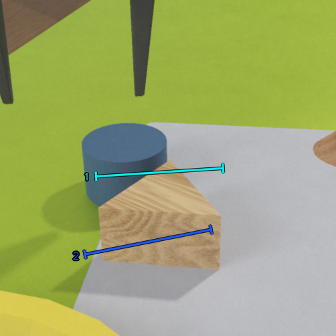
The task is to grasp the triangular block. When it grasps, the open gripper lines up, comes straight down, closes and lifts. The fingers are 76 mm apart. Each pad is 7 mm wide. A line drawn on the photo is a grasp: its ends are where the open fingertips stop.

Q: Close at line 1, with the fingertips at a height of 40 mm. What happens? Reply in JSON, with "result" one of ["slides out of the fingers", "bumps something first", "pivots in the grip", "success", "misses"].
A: {"result": "misses"}
